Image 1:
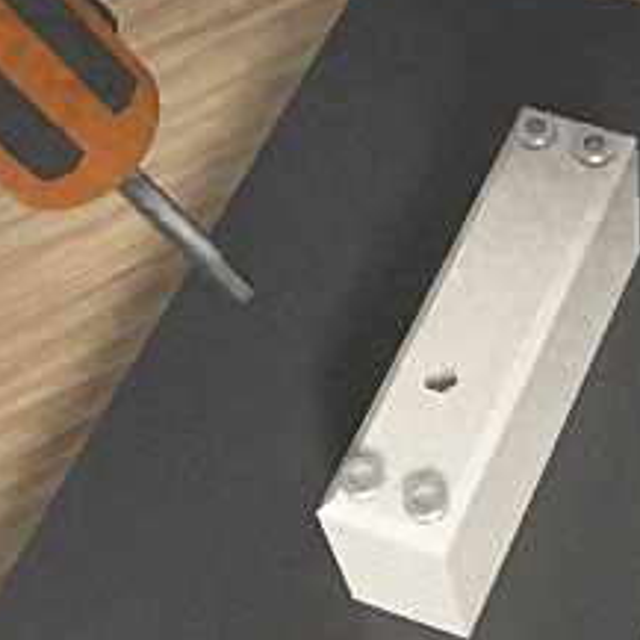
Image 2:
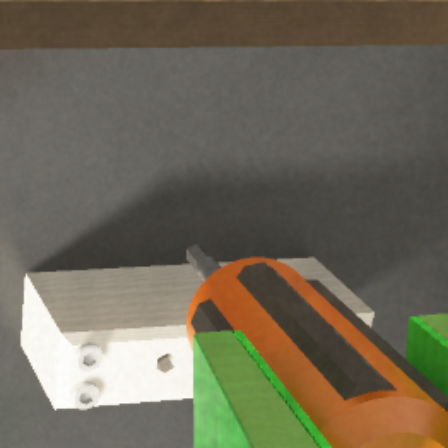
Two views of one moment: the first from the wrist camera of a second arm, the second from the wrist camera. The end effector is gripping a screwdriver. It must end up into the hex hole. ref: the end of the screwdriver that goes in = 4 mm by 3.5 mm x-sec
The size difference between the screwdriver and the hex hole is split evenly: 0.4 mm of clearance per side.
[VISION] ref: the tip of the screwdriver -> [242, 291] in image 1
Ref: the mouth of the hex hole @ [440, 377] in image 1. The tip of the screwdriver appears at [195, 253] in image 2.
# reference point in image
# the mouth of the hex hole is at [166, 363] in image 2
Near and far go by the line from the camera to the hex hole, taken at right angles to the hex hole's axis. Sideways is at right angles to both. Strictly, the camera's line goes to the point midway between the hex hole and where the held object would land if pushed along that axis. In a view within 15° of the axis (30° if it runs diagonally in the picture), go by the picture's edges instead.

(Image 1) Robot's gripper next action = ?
Swing the screwdriver's rear end 13.7 degrees right, pivoting on its leading end. Roll it 5.1 degrees clockwise, as seen from its rear end. Move the screwdriver 21.2 mm right and 18.1 mm to the near side. Then guide it straight in.
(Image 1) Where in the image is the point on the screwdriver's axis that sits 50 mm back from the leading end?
[38, 93]
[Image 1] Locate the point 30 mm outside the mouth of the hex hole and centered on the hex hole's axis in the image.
[410, 253]
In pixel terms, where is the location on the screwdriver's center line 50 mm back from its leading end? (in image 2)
[263, 335]
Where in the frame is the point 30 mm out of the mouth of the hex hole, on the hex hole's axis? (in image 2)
[221, 439]
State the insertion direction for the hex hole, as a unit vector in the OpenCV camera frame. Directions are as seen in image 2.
[-0.23, -0.51, 0.83]
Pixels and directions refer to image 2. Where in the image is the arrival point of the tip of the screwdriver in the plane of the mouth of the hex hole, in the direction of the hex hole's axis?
[182, 239]
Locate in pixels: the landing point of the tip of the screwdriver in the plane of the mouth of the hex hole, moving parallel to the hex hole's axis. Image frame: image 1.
[253, 318]
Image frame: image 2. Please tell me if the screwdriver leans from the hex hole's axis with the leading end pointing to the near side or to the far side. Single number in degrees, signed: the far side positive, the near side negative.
13.7
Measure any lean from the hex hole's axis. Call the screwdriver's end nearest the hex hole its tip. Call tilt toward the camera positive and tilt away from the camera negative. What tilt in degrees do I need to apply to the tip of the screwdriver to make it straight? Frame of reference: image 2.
+13.7°
